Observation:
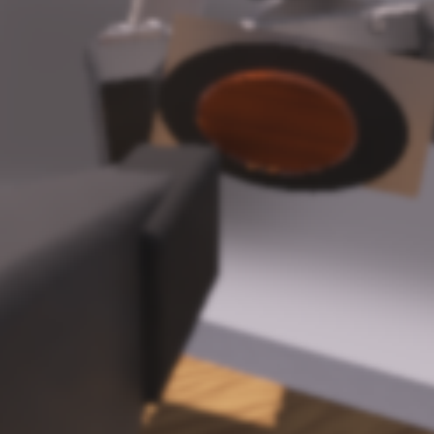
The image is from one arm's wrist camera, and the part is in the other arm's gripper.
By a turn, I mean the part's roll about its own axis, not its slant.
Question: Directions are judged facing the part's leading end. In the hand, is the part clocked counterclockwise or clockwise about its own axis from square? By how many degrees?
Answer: clockwise, 18°

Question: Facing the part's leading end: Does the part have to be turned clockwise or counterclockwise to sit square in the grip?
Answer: counterclockwise
